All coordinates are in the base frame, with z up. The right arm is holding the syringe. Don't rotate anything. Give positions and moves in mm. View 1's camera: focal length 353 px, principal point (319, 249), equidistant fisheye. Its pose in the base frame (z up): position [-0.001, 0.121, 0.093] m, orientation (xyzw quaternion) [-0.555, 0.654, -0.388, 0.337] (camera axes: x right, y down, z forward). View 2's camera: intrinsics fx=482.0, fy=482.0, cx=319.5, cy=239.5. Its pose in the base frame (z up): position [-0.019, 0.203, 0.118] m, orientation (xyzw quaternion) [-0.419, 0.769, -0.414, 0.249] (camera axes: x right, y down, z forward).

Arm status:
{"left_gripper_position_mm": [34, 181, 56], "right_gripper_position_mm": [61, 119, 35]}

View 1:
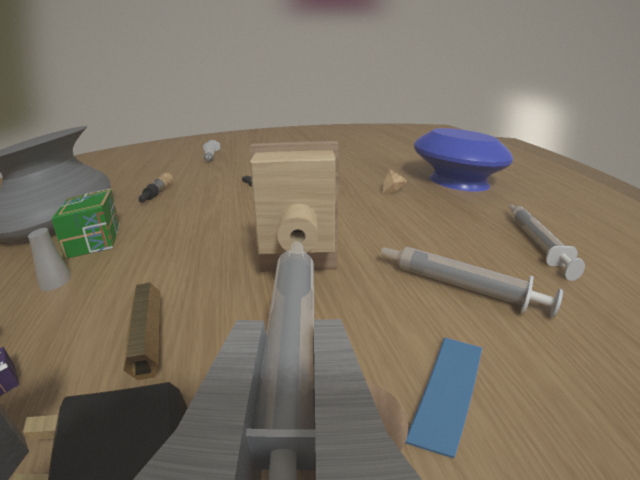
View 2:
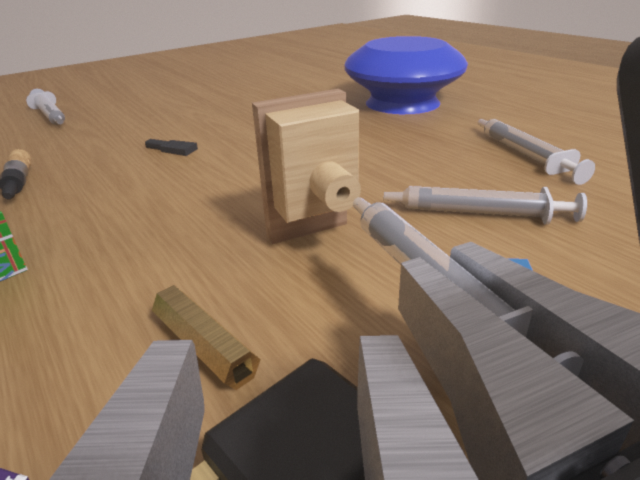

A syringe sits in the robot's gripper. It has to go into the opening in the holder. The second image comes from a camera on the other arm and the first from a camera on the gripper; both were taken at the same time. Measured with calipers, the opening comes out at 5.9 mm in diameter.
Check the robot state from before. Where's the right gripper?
[61, 119, 35]

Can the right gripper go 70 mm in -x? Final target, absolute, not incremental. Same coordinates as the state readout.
[-9, 119, 35]
